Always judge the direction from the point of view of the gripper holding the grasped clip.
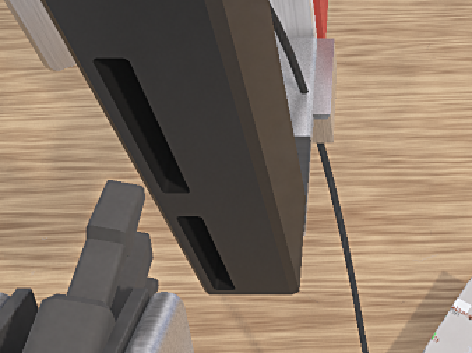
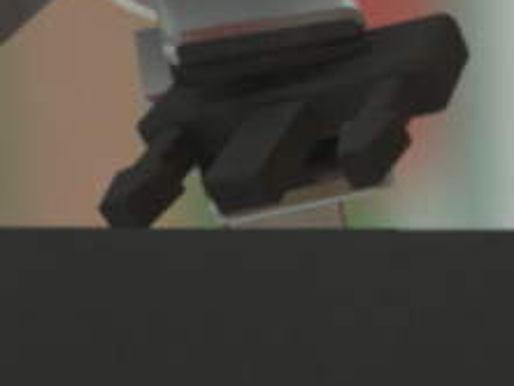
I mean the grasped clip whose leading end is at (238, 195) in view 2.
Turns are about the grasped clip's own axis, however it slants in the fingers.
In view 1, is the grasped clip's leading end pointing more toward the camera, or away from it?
Away

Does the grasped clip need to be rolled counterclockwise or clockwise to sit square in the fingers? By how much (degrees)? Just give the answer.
Counterclockwise, 13 deg
